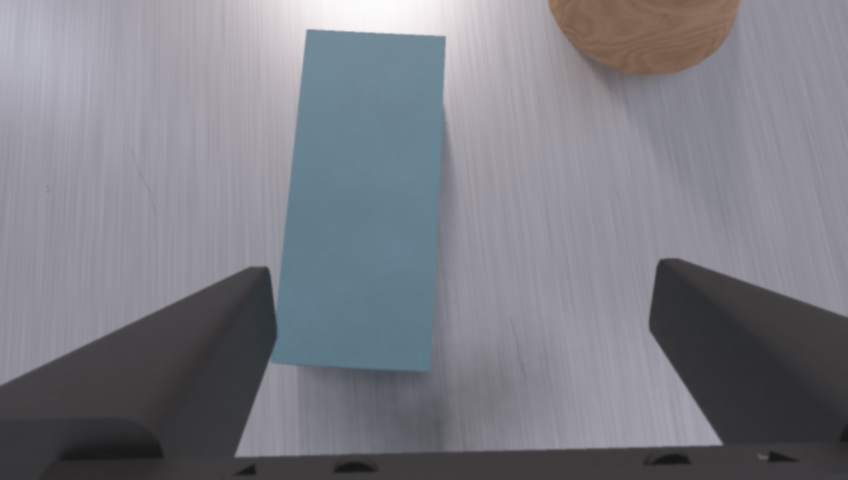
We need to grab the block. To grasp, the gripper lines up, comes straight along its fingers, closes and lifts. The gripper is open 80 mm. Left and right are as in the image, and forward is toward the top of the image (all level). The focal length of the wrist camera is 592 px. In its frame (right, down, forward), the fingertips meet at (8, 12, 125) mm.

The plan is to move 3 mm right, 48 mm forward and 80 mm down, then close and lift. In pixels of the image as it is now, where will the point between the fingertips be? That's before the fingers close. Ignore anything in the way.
(452, 194)

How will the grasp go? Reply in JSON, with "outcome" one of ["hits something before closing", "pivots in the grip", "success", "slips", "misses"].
{"outcome": "hits something before closing"}
